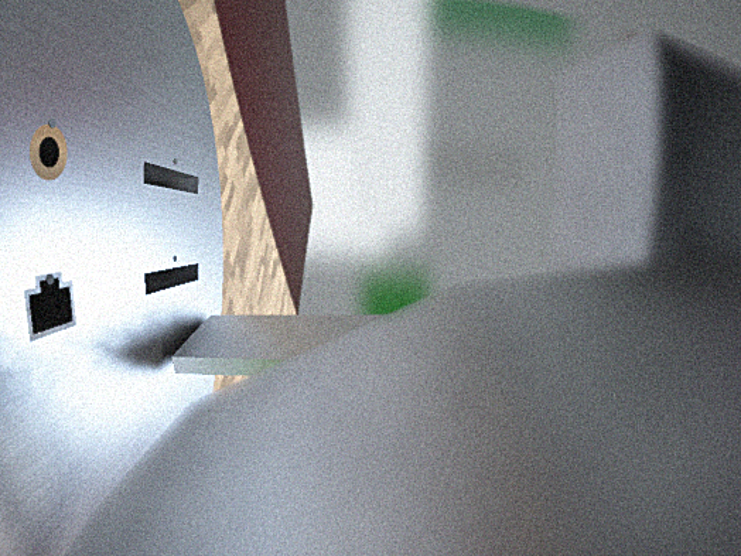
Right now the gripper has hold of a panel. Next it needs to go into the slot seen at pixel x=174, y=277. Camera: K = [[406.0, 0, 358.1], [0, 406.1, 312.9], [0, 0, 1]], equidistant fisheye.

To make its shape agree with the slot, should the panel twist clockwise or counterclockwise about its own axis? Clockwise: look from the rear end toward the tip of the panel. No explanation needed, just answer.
clockwise
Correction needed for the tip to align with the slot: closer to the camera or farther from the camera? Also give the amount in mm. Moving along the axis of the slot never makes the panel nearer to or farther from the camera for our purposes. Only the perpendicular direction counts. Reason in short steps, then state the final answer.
Tip at (193, 341), slot at (174, 277)
Gap along the axis ≈ 2.2 mm
Pushed straight in, it lands at (188, 340)
Its miss has a component of 14.5 px farther from the camera
Scale that way ≈ 1.36 px/mm
Offset = 14.5 / 1.36 = 10.7 mm
So: 10.7 mm closer
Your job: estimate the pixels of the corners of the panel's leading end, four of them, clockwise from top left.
(209, 315), (211, 328), (174, 373), (171, 356)
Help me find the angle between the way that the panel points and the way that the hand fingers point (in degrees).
93
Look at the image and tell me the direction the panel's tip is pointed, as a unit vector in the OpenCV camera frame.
[-1.00, 0.00, -0.01]
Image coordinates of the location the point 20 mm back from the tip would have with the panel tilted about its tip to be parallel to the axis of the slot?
(249, 343)
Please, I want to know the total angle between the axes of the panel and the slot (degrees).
3
